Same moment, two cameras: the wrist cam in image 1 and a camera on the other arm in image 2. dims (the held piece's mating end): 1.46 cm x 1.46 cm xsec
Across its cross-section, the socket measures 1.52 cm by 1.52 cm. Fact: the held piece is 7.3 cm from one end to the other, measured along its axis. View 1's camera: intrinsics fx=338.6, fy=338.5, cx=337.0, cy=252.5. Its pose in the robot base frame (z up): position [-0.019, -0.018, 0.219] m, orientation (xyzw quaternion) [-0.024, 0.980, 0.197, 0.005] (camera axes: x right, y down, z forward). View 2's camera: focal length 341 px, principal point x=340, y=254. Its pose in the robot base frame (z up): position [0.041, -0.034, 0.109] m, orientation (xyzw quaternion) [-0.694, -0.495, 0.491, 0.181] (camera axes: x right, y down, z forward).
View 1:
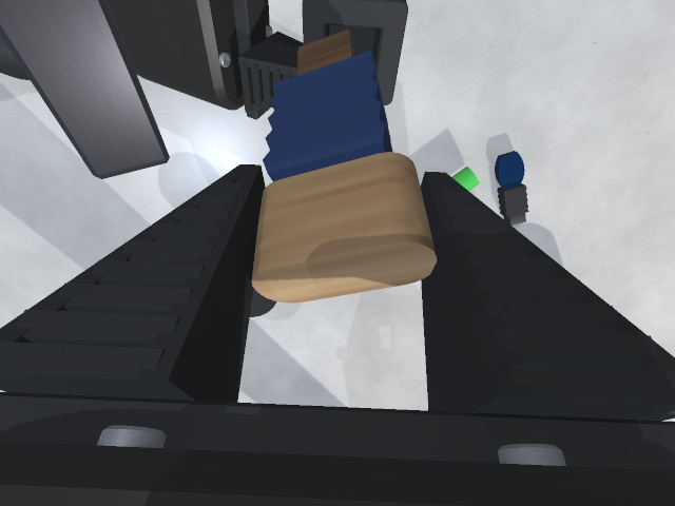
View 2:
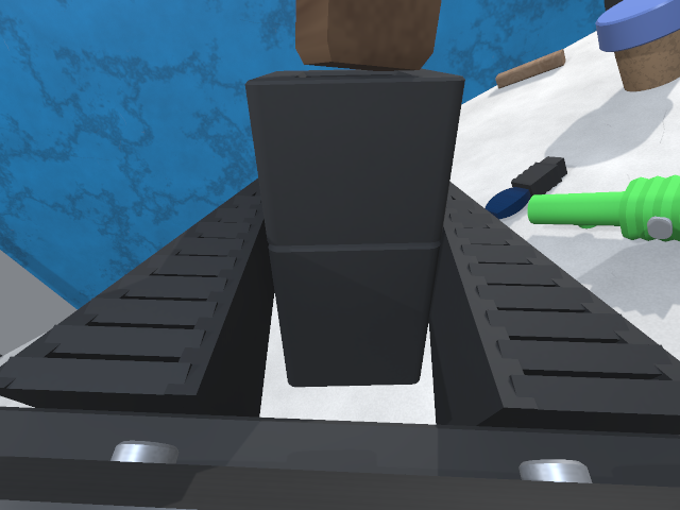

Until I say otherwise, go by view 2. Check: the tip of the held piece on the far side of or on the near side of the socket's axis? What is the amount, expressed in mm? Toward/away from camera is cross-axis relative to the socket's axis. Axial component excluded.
5.9 mm to the near side
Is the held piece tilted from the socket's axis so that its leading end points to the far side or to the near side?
Near side
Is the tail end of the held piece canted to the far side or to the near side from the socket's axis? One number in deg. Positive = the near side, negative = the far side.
-4.6
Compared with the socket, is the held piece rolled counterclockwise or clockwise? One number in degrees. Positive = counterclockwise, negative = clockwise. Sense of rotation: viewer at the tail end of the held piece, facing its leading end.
20.0
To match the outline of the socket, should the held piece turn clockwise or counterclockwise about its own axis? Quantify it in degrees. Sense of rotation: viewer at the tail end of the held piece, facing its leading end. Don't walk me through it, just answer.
20.0 degrees clockwise
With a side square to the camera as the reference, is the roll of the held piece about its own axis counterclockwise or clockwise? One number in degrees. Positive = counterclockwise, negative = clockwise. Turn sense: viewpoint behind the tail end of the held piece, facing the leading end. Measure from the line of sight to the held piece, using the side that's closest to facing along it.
23.4
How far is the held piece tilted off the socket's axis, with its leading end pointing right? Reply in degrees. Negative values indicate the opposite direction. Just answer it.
-4.5
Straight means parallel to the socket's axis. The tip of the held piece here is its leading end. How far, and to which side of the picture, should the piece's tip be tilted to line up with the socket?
4.5° to the right
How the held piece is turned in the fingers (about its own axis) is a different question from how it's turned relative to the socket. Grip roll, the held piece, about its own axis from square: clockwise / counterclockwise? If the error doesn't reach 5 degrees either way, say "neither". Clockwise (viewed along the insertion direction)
Counterclockwise
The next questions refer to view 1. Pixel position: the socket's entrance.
x=351, y=57
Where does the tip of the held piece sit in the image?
x=331, y=60
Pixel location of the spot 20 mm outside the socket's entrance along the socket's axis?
x=350, y=90
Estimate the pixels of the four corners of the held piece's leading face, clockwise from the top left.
x=303, y=45, x=345, y=30, x=357, y=73, x=318, y=86
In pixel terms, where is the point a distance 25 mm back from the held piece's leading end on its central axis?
x=333, y=111
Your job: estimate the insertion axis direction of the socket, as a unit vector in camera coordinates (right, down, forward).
[0.04, -0.79, 0.62]
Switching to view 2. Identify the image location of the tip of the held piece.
x=358, y=67
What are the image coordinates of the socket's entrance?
x=351, y=73
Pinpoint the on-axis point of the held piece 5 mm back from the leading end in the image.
x=361, y=25
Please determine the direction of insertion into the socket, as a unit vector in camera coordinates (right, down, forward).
[0.02, 0.86, 0.51]
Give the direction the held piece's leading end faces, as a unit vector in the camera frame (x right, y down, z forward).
[-0.06, 0.90, 0.44]
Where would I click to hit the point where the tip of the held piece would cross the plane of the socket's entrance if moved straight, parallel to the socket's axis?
x=358, y=75
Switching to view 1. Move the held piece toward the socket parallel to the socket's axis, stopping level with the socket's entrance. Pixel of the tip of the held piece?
x=331, y=58
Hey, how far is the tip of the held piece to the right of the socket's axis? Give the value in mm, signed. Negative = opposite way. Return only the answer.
-5.9
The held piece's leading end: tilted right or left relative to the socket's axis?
Left
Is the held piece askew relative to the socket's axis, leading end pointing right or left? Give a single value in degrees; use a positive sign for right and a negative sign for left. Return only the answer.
-4.5
